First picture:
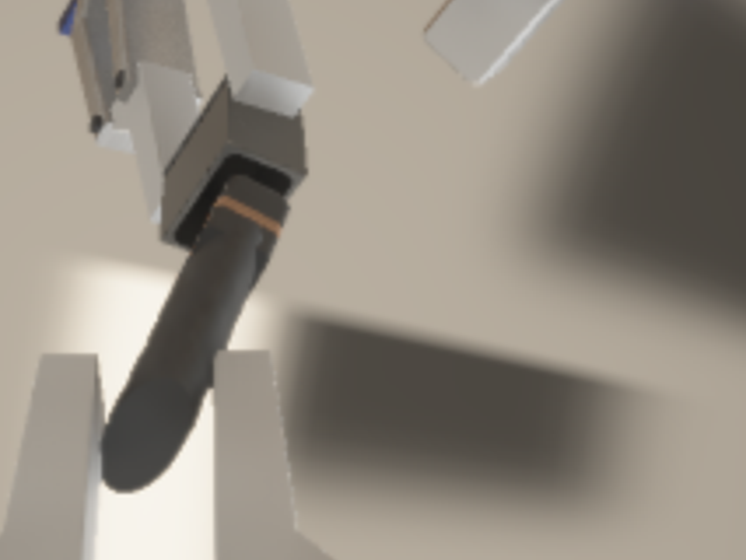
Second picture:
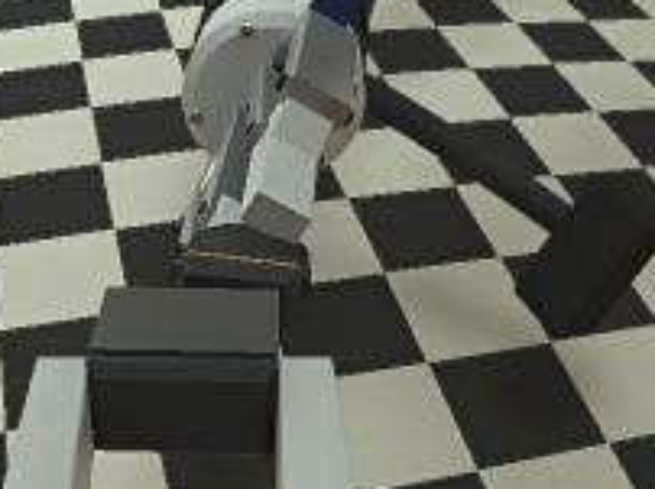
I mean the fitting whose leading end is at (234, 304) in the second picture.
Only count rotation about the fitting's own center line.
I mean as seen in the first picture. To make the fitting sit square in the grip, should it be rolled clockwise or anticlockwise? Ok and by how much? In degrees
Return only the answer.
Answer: Anticlockwise, 24.5°
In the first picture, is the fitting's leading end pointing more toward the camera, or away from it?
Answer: Away
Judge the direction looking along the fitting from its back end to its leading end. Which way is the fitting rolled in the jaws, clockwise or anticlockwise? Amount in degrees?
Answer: Clockwise, 24.5°
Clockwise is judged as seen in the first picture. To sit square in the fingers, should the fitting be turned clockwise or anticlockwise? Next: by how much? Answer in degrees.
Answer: Anticlockwise, 24.5°
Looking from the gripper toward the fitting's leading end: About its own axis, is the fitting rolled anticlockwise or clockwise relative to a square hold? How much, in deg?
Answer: Clockwise, 24.5°
